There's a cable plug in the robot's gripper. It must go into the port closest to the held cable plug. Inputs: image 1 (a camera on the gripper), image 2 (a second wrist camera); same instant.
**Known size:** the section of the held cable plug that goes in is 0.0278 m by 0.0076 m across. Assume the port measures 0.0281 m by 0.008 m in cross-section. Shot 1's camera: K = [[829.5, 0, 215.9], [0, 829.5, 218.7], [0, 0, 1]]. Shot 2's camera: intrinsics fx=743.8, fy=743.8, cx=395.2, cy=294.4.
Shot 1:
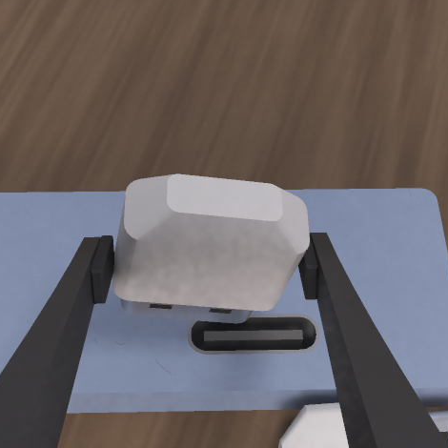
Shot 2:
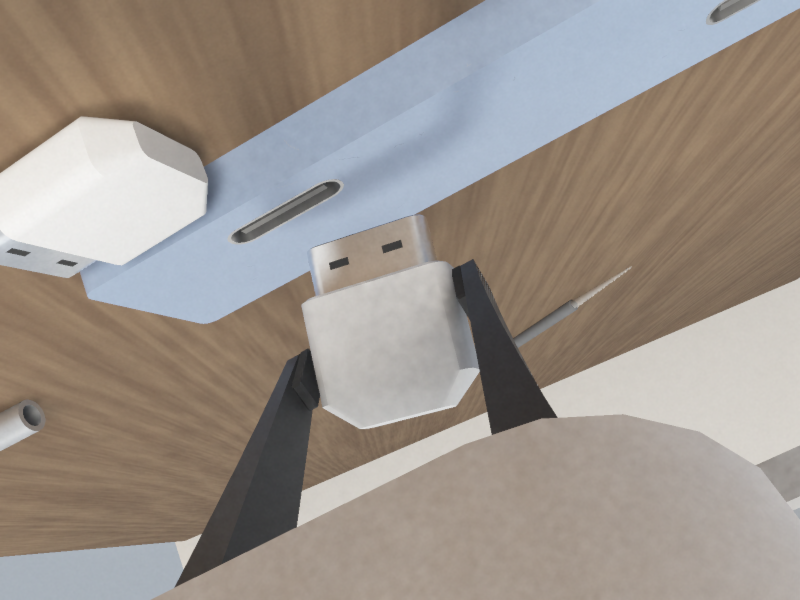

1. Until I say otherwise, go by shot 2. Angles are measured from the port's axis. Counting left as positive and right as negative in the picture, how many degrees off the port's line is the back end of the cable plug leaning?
10°

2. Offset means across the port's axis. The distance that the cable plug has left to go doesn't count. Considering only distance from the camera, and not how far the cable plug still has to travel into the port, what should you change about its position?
Move it farther from the camera

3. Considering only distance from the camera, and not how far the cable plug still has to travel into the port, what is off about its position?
It is too close to the camera

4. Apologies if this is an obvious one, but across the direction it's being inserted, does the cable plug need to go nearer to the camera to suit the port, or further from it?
further

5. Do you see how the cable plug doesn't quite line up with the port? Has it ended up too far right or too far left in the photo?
It's ended up too far right.

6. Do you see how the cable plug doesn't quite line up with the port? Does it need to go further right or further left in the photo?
It needs to go further left.

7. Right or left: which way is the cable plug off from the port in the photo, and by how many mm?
Right, 14.5 mm

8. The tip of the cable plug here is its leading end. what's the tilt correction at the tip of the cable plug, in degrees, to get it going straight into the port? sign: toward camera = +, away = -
-3°

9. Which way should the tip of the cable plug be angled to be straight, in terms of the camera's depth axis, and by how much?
Away from the camera, 3°

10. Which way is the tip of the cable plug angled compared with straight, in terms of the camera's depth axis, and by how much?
Toward the camera, 3°
